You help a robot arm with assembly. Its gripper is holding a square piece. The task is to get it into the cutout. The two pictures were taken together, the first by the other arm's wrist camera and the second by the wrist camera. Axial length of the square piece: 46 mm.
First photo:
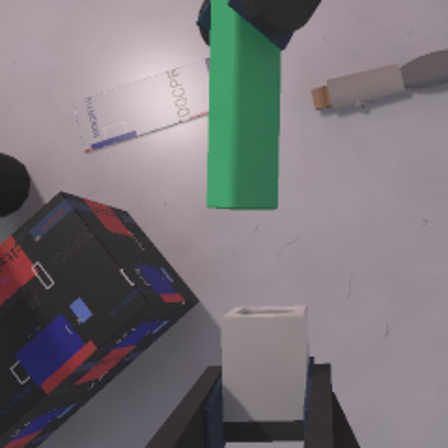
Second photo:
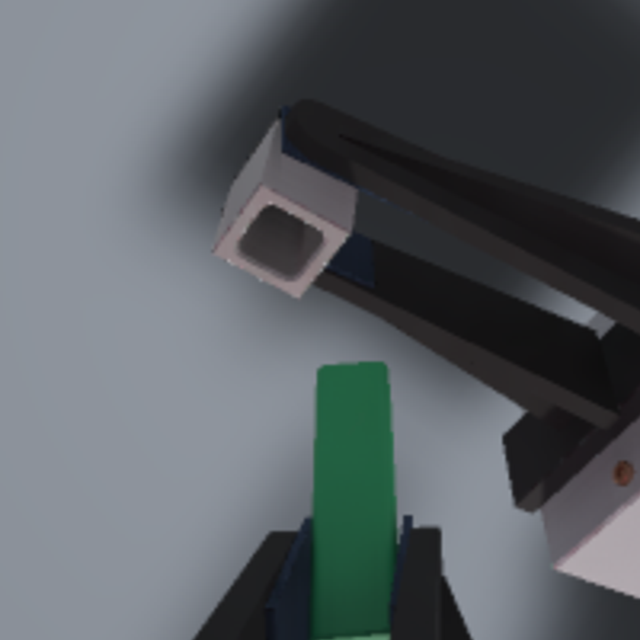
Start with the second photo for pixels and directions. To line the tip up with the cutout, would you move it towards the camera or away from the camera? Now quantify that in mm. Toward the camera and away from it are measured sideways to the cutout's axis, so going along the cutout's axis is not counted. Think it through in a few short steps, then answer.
The second photo: tip at (354, 387), cutout at (280, 243)
The first photo: tip at (241, 208), cutout at (267, 310)
Let g be the gap along the axis, d the offset away from the second photo's camera, and s the offset to the right in the second photo
s ≈ 14.6 mm
In the second photo it looks 18.3 mm out along the axis: 0.59 g + 0.8 d - 0.06 s = 18.3
In the first photo it looks 18.3 mm out along the axis: 0.99 g - 0.03 d - 0.1 s = 18.3
Solving: g = 20.2 mm, d = 9.0 mm
=> Towards, 9.0 mm
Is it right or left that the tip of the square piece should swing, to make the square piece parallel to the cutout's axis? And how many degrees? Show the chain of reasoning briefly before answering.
Tip at (354, 387)
30 mm back along its center line: (356, 551)
If it were straight, that would be at (335, 552)
The difference has a component of 20.0 px right
At about 8.03 px/mm, that's 20.0 / 8.03 = 2.5 mm
Its rear end leans asin(2.5 / 30) = 5° that way, so its tip points left
=> Right, 5°
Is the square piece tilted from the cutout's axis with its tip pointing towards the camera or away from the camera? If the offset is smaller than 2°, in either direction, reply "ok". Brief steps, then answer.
If it were straight, the square piece would be seen about 43° from end-on
It's seen about 42° from end-on
Its rear end leans 43 - 42 = 1° towards the camera, so its tip points away from the camera
=> ok
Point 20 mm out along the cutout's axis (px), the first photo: (264, 212)
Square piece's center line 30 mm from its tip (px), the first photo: (245, 43)
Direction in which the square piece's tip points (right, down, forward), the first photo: [-0.02, 1.00, 0.00]
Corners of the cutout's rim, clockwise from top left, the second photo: (266, 202), (328, 236), (293, 282), (232, 250)
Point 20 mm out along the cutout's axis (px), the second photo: (261, 325)
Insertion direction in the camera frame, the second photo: [0.01, -0.57, 0.82]
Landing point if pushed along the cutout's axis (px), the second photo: (364, 302)
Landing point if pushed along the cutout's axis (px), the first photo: (244, 321)
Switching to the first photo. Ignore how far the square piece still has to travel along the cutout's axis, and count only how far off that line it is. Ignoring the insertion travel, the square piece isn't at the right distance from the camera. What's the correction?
Move it farther from the camera.
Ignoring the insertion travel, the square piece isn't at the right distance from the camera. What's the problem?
It's too close to the camera.
